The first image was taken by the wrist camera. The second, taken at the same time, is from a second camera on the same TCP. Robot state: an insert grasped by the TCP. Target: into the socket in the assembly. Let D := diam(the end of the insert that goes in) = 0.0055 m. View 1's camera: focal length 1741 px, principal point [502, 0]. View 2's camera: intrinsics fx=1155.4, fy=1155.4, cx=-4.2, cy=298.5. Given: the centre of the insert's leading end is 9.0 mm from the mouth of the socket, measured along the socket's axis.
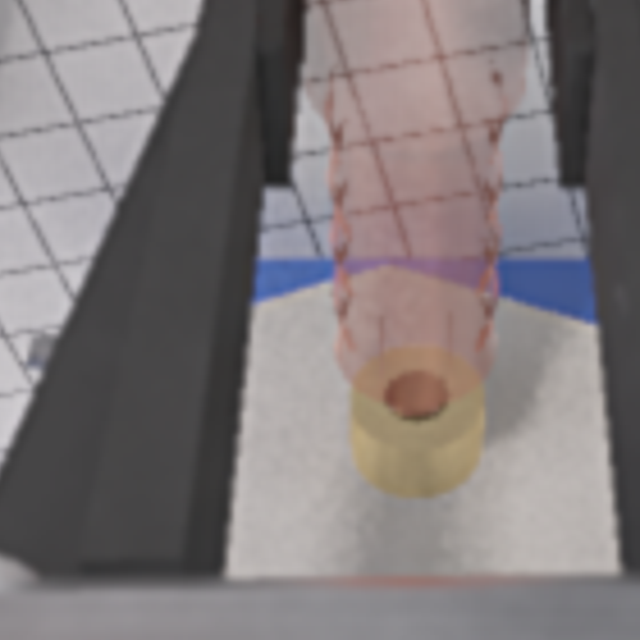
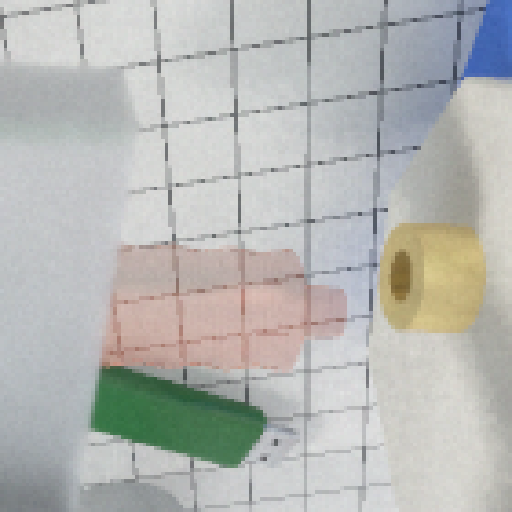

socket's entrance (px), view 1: [417, 395]
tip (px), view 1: [415, 391]
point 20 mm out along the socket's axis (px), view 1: [417, 236]
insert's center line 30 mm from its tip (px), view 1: [415, 118]
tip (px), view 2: [338, 312]
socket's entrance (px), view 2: [400, 276]
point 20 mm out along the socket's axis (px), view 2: [223, 269]
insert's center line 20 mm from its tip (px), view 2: [151, 305]
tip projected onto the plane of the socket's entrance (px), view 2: [420, 315]
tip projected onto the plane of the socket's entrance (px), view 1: [415, 459]
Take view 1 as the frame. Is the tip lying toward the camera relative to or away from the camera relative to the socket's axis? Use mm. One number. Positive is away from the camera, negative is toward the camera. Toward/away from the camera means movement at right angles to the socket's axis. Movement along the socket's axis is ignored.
-6.9
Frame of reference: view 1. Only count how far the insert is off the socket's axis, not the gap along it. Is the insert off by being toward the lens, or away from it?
Toward the lens, 6.9 mm.
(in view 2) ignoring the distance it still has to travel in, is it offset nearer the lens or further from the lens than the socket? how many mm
nearer the lens, 5.6 mm
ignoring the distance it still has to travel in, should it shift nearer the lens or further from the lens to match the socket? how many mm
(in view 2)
further from the lens, 5.6 mm
